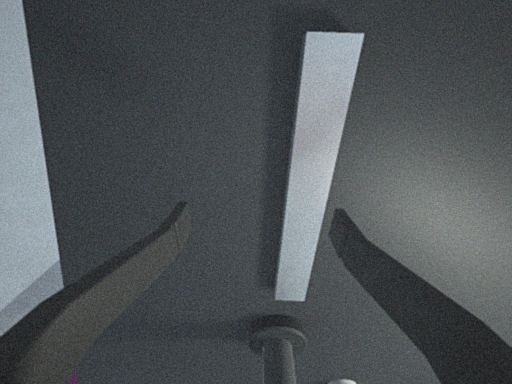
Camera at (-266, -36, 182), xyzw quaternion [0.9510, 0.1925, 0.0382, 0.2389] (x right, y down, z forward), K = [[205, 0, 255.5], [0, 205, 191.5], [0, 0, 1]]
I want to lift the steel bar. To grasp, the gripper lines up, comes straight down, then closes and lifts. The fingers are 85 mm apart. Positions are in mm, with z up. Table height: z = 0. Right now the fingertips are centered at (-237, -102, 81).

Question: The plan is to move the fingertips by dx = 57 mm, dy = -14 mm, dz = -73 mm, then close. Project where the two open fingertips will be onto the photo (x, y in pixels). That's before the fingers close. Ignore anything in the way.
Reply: (264, 203) and (350, 207)

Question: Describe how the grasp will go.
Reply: It's held firmly, and lifts cleanly.
